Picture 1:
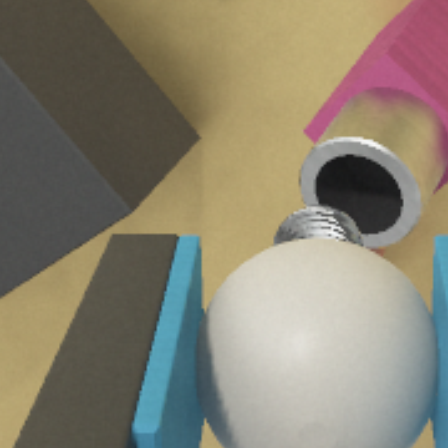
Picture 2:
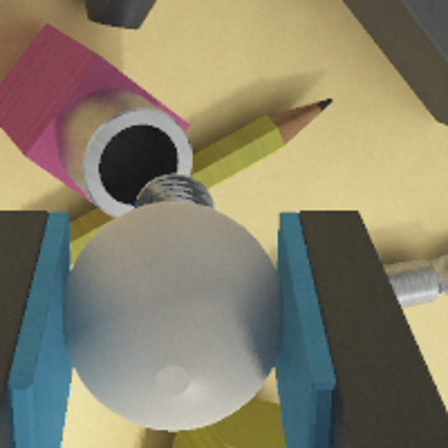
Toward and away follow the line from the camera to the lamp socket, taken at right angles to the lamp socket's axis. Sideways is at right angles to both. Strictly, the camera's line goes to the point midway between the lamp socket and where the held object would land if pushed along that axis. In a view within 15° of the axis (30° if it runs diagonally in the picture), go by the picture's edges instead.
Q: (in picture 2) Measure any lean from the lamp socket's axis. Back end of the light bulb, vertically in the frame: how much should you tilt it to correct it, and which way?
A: 8.1°, up

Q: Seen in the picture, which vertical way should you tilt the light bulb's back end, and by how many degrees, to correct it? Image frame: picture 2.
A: Up, 8.1°

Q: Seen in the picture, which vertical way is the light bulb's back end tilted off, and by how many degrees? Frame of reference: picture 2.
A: Down, 8.1°

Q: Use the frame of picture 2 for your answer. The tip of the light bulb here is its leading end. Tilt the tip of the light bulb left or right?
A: Left

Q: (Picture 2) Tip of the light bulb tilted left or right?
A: Right

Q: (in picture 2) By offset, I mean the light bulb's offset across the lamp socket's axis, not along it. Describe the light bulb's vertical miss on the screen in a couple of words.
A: Too far down

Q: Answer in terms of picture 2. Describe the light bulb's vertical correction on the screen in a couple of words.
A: Move it up
